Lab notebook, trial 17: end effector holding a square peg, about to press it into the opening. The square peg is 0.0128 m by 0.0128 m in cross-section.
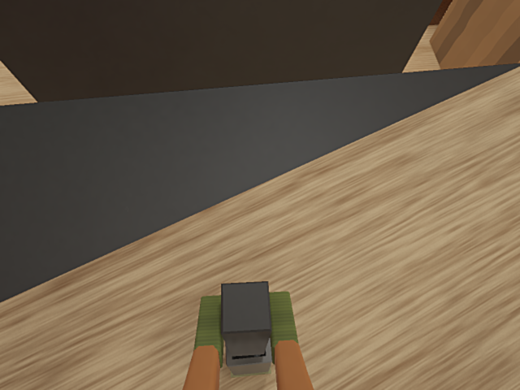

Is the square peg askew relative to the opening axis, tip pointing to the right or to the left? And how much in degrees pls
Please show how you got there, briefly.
Tip at [247, 338]
50 mm back along its center line: [246, 315]
If it were straight, that would be at [243, 309]
The difference has a component of 2.7 px to the right
At about 3.43 px/mm, that's 2.7 / 3.43 = 0.8 mm
Its back end leans asin(0.8 / 50) = 1° that way, so its tip points to the left
Answer: 1° left

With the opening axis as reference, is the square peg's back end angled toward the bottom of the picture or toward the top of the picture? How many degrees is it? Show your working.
Tip at [247, 338]
50 mm back along its center line: [246, 315]
If it were straight, that would be at [243, 309]
The difference has a component of 5.3 px toward the bottom of the picture
At about 3.55 px/mm, that's 5.3 / 3.55 = 1.5 mm
Its back end leans asin(1.5 / 50) = 2° that way, so its tip points toward the top of the picture
Answer: 2° down

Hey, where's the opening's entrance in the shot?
[247, 339]

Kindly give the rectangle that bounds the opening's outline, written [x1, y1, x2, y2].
[230, 320, 266, 359]

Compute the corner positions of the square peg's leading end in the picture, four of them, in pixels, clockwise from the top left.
[232, 324], [260, 322], [262, 353], [233, 354]

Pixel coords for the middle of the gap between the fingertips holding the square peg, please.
[246, 302]

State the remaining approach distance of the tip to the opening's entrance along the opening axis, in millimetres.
Can't tell exactly when looking along the axis: about 0 to 13 mm. A side view would settle it.

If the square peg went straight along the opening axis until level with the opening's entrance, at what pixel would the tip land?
[247, 339]
